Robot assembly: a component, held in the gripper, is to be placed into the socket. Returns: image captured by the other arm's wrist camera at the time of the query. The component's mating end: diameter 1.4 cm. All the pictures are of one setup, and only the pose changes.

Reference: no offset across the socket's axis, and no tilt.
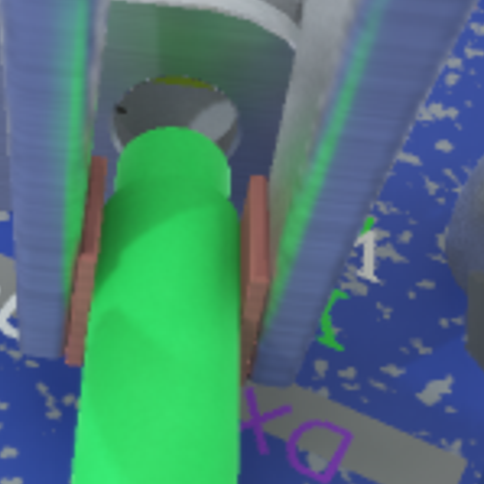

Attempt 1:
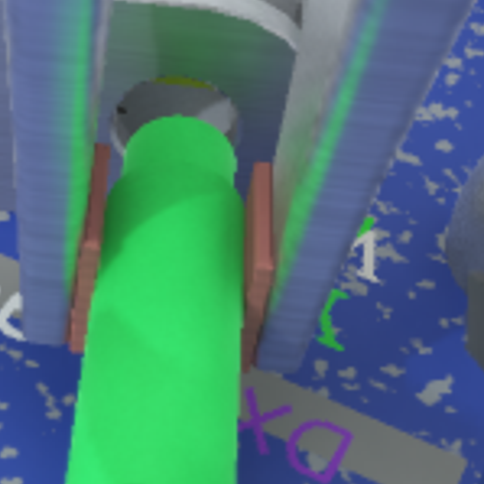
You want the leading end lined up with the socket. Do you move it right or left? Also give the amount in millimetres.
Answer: left, 0.8 mm
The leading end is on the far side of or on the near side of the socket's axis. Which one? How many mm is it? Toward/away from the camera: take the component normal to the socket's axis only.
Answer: near side, 0.5 mm
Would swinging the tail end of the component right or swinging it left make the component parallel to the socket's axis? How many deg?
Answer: right, 1 deg
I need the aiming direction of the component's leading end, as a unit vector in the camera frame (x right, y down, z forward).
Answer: [0.14, -0.64, 0.76]

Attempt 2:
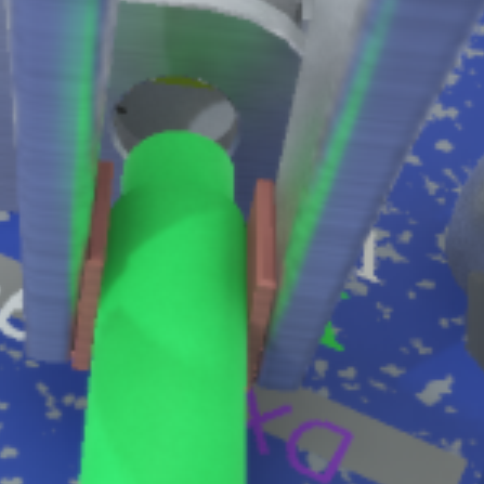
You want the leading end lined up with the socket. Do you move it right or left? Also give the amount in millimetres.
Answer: left, 0.8 mm
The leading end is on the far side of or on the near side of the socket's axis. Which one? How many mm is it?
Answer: far side, 0.3 mm
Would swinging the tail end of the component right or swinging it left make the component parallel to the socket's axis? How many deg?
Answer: 0 deg
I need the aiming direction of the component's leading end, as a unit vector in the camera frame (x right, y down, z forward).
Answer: [0.12, -0.66, 0.74]

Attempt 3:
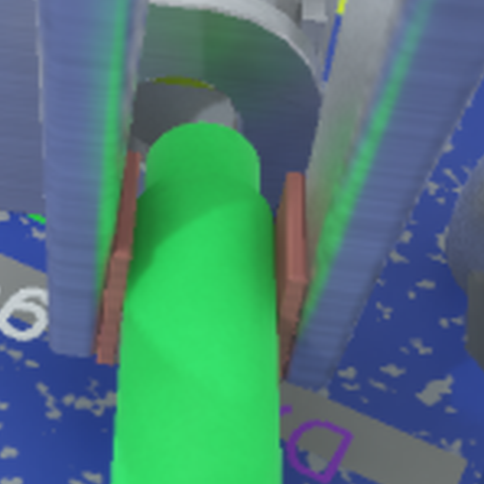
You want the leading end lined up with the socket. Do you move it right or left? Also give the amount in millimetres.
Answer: left, 3.7 mm
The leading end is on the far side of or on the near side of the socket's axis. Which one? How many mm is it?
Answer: near side, 2.3 mm
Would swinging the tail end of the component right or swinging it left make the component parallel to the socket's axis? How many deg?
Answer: left, 1 deg
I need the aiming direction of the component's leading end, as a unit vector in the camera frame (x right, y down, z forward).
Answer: [0.11, -0.66, 0.74]

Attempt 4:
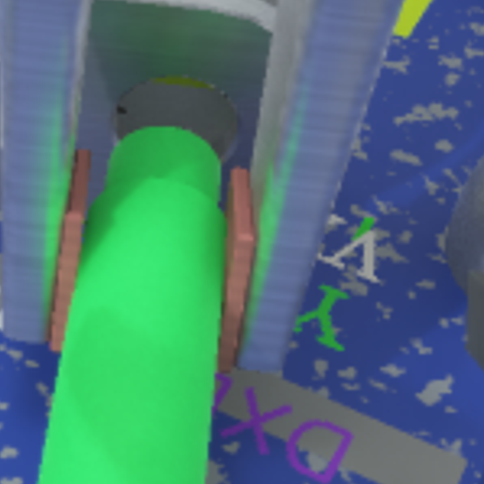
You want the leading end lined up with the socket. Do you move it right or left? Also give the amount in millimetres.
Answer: right, 0.9 mm
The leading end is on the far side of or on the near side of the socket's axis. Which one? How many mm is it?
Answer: near side, 1.7 mm
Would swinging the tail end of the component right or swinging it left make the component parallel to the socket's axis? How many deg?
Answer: right, 3 deg
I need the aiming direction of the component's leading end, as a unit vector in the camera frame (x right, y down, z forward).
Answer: [0.17, -0.69, 0.71]

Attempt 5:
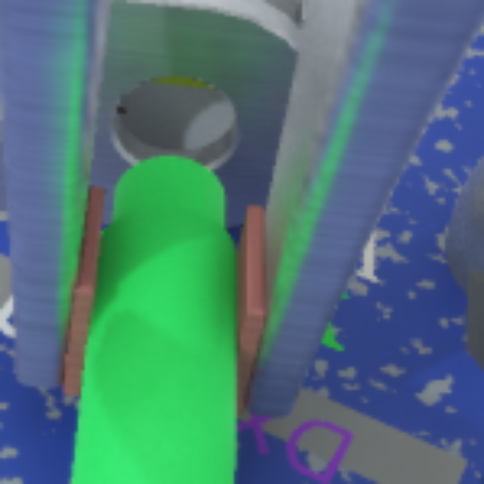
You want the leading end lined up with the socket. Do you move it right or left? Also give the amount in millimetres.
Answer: right, 0.1 mm
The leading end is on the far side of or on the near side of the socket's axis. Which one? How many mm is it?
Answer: far side, 3.0 mm
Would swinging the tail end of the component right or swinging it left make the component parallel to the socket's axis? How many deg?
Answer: 0 deg
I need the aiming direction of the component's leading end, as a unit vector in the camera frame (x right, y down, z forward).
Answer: [0.12, -0.66, 0.74]

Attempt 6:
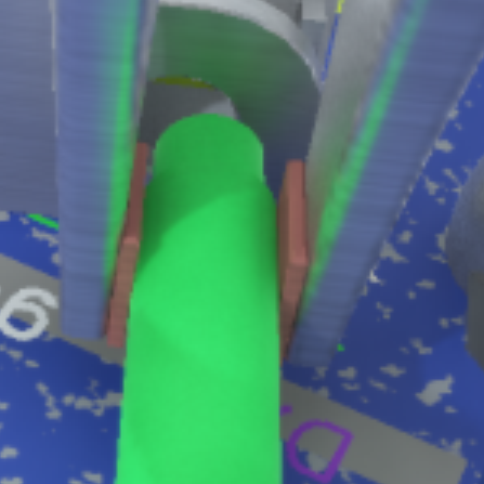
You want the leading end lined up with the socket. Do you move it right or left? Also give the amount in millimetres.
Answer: left, 4.5 mm
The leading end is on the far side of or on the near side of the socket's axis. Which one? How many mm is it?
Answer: far side, 1.6 mm
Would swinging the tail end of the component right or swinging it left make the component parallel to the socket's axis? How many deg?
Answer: 0 deg
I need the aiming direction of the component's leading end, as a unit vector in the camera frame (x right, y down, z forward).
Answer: [0.12, -0.66, 0.74]

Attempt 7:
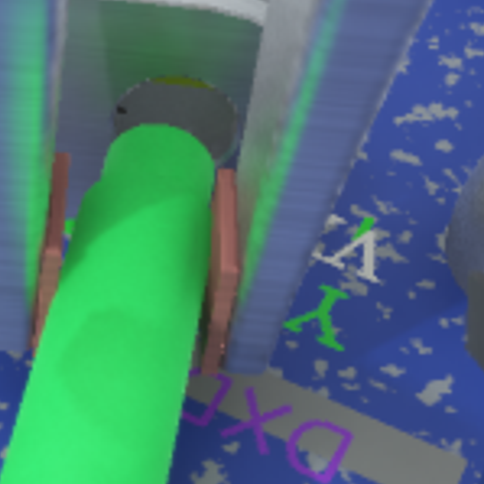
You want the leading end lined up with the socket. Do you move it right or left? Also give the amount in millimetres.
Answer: right, 1.5 mm
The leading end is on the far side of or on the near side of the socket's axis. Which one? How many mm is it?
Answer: far side, 1.5 mm
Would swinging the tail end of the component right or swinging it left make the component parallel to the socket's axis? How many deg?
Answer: right, 7 deg
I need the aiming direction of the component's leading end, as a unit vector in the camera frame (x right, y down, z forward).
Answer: [0.23, -0.66, 0.71]
